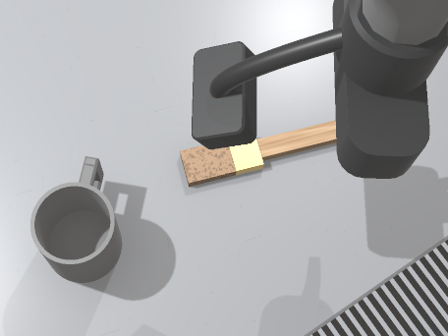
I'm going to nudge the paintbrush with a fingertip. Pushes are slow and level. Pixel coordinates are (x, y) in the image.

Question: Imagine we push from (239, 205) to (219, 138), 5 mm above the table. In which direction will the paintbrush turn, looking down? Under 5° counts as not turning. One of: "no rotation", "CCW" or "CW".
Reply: CW
